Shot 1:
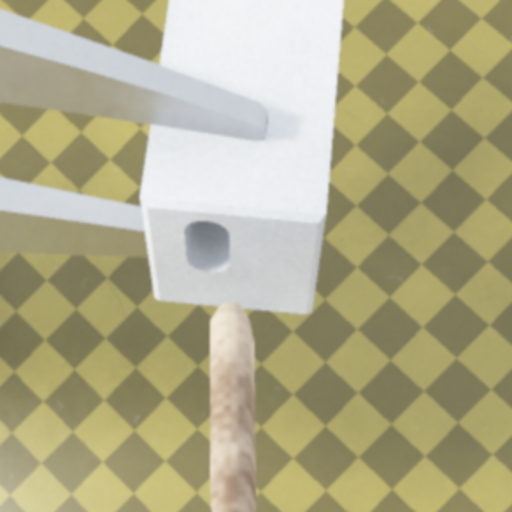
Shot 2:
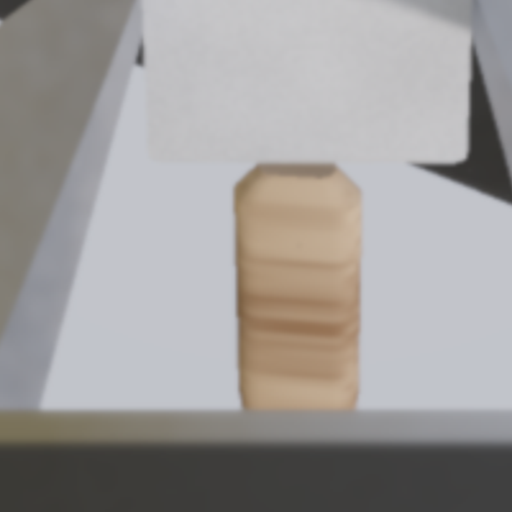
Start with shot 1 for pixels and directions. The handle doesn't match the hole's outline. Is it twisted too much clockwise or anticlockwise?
anticlockwise
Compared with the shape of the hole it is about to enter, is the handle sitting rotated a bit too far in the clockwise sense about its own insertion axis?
No
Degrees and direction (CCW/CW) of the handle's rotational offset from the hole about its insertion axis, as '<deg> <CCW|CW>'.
6 CCW
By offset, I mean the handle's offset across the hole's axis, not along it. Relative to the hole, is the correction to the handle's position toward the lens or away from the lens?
Toward the lens
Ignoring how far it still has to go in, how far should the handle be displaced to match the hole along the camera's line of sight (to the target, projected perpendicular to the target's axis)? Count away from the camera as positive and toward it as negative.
-6.1 mm
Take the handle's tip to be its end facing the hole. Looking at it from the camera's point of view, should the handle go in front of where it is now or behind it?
front
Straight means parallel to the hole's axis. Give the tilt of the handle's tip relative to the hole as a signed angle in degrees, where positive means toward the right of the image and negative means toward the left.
-6°
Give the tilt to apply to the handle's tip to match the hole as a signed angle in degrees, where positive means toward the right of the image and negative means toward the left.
+6°
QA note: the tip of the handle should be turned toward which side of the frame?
Right
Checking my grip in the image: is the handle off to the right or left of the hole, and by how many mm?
Right, 6.3 mm
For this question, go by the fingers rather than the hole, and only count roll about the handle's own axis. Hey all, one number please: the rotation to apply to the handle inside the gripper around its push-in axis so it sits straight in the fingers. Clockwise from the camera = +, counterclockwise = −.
6°
